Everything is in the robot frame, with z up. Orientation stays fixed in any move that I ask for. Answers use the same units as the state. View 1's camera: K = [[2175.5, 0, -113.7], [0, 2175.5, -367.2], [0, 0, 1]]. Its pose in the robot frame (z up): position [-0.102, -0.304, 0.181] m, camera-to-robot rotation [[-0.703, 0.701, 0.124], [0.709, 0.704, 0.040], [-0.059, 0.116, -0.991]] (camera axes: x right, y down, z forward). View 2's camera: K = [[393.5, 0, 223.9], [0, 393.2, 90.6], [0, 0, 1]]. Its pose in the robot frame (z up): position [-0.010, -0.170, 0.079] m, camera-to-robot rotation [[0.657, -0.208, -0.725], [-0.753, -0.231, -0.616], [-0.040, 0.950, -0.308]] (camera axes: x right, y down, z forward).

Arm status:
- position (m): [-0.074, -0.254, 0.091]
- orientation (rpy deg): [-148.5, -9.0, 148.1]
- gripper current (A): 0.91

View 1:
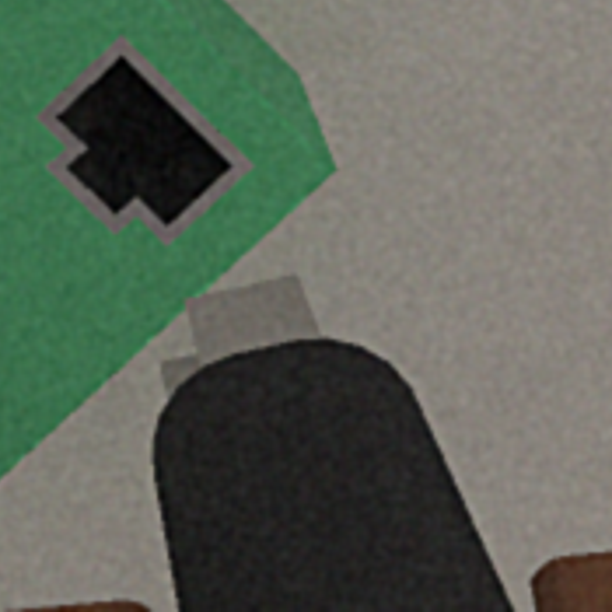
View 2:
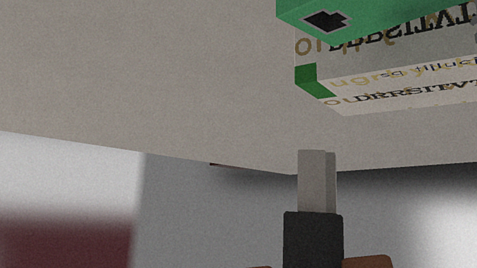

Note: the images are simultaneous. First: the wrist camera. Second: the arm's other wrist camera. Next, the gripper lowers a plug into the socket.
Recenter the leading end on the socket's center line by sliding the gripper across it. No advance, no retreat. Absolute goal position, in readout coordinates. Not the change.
[-0.071, -0.257, 0.091]
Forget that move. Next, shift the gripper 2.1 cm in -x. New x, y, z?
[-0.095, -0.254, 0.091]
